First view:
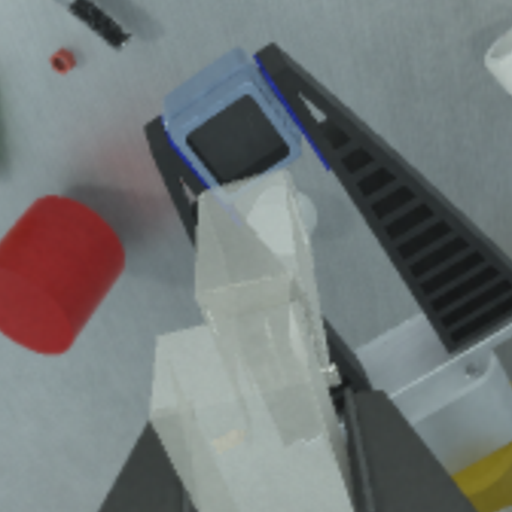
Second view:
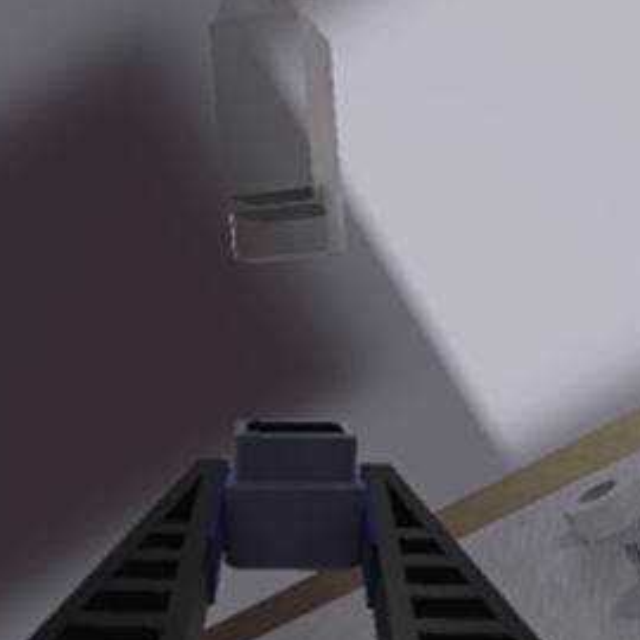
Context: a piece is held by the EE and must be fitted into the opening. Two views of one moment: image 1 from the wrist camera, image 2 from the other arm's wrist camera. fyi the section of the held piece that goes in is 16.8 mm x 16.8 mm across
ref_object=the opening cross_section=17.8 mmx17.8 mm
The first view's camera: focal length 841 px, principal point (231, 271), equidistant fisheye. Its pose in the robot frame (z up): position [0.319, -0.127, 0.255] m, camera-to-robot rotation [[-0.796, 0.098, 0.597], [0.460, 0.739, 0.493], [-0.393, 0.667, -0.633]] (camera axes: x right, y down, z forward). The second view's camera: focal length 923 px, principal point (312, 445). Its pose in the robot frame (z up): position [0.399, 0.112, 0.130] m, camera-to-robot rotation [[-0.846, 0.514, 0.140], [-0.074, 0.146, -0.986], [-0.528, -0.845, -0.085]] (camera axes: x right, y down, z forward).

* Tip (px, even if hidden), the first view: (256, 214)
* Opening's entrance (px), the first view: (238, 145)
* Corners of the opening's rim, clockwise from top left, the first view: (181, 137), (248, 91), (293, 152), (228, 196)
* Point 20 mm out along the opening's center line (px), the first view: (249, 182)
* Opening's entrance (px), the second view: (294, 427)
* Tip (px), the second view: (291, 256)
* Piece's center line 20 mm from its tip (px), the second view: (282, 141)
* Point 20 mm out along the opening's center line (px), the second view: (296, 318)
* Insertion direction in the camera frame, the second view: [-0.02, 0.99, 0.14]
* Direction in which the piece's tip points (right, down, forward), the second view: [0.08, 0.99, 0.14]
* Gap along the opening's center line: 30.8 mm
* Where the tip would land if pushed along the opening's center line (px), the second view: (289, 428)
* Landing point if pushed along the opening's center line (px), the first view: (238, 153)
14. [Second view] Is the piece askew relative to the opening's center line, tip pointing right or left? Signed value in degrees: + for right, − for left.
6
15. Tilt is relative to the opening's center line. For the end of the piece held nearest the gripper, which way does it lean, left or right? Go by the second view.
left
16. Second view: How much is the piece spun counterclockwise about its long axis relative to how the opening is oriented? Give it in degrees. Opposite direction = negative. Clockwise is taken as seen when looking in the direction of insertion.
-17
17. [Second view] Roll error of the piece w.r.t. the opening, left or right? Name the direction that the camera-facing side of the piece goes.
Left
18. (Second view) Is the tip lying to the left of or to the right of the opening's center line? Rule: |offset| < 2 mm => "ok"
ok
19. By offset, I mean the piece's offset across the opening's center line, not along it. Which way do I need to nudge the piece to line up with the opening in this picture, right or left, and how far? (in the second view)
Right, 0.9 mm
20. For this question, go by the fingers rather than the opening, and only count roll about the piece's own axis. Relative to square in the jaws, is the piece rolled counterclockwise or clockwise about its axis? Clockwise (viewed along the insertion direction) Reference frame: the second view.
Counterclockwise
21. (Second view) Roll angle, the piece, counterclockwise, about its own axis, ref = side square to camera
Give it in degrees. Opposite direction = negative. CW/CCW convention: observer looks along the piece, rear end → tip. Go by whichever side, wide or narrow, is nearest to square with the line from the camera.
-15
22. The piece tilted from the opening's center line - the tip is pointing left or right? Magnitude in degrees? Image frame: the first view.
Right, 6°
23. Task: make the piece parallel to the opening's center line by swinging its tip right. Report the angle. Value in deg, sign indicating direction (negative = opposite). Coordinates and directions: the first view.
-6
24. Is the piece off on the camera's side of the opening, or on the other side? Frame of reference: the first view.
the other side
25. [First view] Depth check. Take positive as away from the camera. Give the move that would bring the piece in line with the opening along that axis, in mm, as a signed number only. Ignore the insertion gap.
-1.9
